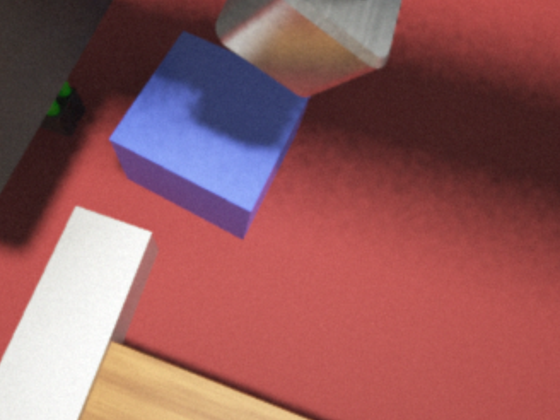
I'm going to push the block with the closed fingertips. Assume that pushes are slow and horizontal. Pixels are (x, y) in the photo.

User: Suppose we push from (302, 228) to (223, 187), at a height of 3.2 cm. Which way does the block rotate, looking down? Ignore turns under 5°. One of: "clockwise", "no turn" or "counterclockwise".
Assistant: clockwise
